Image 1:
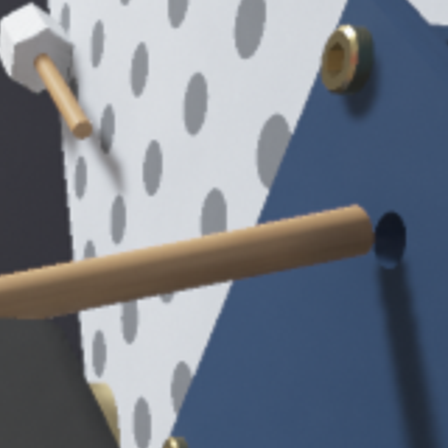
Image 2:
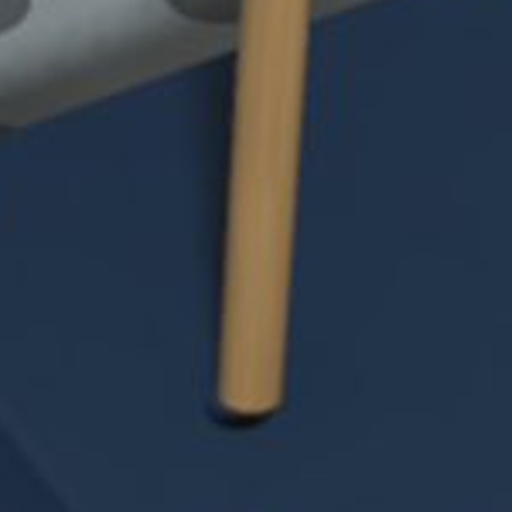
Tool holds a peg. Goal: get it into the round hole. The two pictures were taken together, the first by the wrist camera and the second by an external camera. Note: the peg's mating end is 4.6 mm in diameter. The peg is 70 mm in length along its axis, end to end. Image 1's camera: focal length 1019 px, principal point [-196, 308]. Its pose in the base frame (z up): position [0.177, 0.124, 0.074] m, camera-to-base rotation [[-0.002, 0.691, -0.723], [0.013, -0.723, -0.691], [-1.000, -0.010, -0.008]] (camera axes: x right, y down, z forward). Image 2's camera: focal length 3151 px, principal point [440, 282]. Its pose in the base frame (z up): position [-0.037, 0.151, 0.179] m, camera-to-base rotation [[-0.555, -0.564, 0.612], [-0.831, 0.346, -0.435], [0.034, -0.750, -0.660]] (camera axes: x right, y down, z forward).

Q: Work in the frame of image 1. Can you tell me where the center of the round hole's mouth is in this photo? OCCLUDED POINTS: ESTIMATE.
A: [389, 239]

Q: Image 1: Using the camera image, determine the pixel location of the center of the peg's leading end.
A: [358, 230]

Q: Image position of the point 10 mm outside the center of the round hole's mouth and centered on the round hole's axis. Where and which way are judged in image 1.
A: [278, 238]

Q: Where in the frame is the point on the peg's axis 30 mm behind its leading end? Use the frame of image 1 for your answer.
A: [34, 295]

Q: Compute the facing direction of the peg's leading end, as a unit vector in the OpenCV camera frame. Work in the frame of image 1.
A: [0.98, -0.20, 0.00]

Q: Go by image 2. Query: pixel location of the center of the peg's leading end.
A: [249, 394]

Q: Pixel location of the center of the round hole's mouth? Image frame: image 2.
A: [239, 405]

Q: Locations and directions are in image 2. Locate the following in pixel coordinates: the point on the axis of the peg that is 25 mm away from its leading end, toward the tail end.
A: [270, 84]

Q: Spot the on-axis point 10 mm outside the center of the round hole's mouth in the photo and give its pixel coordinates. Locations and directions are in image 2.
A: [237, 303]

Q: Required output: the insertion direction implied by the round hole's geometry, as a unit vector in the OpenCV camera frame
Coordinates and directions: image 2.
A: [-0.03, 0.75, 0.66]

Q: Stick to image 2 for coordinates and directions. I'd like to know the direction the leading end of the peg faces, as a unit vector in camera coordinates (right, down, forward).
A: [-0.09, 0.86, 0.50]

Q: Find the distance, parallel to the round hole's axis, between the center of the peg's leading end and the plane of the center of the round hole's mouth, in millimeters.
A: 2.2 mm

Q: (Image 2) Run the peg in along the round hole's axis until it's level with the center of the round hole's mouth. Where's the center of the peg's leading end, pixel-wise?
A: [249, 416]

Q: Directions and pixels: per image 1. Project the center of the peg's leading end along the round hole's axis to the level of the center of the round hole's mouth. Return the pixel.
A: [382, 230]

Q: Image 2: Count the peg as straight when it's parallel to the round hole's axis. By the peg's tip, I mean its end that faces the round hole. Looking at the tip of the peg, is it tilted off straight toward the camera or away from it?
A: Toward

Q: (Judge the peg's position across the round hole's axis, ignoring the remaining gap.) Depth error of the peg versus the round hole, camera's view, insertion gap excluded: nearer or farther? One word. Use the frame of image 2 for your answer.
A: nearer

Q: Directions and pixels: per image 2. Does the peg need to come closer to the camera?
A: No.

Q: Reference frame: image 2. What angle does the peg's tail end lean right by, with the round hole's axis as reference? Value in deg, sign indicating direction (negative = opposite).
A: 4

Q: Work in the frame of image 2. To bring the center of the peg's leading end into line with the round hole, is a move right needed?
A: no

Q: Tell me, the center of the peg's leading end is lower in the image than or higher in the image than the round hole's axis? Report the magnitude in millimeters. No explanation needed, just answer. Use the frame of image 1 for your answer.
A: higher, 0.8 mm

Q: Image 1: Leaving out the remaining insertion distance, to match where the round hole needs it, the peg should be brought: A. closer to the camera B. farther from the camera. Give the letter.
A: A

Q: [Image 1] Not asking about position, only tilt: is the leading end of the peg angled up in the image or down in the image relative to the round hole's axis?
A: up
